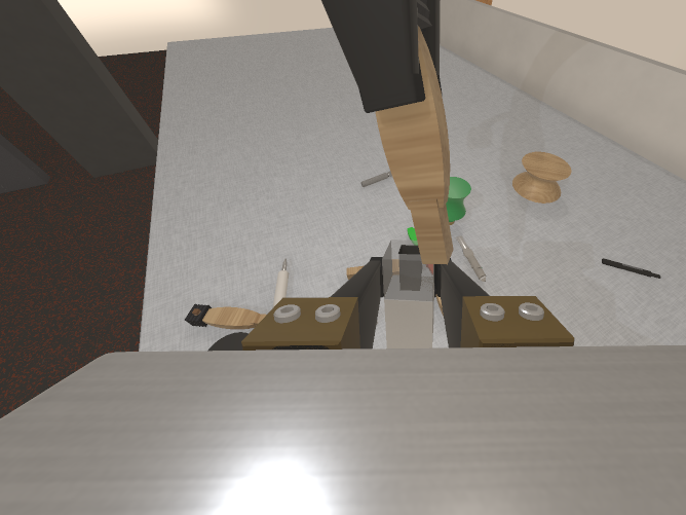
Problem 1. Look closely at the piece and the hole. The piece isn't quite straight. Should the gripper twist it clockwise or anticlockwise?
anticlockwise
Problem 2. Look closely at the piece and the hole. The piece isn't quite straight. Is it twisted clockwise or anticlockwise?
clockwise
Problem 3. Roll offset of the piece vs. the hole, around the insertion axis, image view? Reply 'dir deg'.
cw 14
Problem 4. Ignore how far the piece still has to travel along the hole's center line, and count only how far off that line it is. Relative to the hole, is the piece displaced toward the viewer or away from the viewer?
Toward the viewer
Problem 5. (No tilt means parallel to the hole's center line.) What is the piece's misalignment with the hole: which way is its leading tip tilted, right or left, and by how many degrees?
Right, 11 degrees
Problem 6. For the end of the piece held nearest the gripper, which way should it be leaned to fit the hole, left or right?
right
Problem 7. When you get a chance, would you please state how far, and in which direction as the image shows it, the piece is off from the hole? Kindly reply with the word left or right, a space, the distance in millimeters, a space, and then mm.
right 11 mm
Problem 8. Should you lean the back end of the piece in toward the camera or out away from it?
away
